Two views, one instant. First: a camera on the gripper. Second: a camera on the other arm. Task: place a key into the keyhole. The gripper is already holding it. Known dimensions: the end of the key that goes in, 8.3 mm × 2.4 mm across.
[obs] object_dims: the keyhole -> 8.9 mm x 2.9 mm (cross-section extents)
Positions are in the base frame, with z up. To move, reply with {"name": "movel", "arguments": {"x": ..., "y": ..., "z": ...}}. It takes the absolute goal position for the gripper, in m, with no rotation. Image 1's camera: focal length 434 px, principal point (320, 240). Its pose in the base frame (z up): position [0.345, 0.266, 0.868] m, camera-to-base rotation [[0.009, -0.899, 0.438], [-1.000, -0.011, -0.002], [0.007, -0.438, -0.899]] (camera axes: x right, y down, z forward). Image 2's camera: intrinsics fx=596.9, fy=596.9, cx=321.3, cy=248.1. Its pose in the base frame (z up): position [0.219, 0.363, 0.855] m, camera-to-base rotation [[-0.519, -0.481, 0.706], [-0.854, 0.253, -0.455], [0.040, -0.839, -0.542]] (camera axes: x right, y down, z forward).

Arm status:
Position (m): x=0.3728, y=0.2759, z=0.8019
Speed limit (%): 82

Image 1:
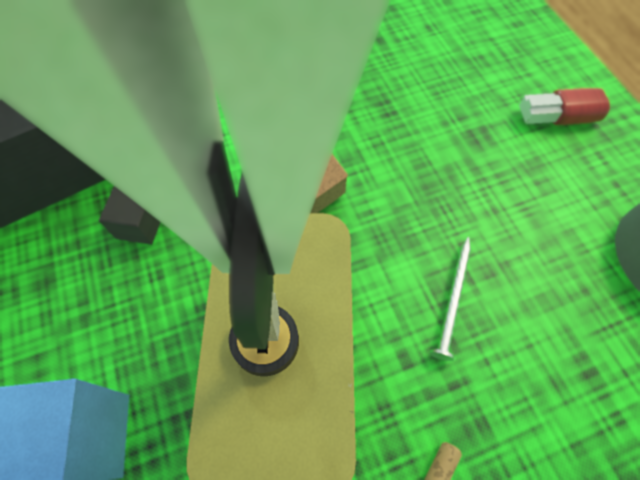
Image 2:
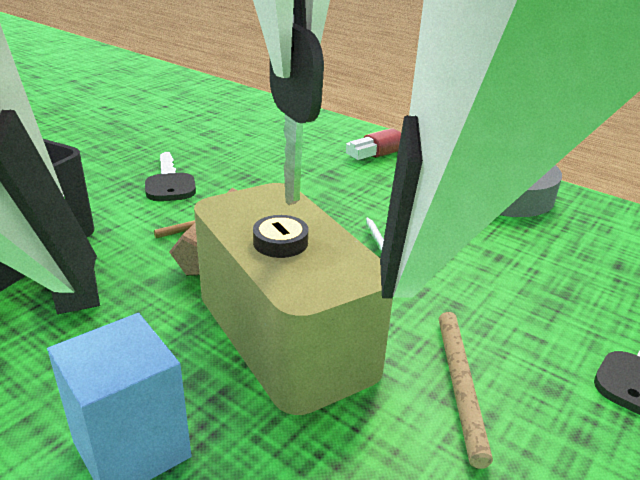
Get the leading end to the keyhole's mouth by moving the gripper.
{"name": "movel", "arguments": {"x": 0.3723, "y": 0.2797, "z": 0.7933}}
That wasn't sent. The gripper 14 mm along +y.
{"name": "movel", "arguments": {"x": 0.3728, "y": 0.2899, "z": 0.8019}}
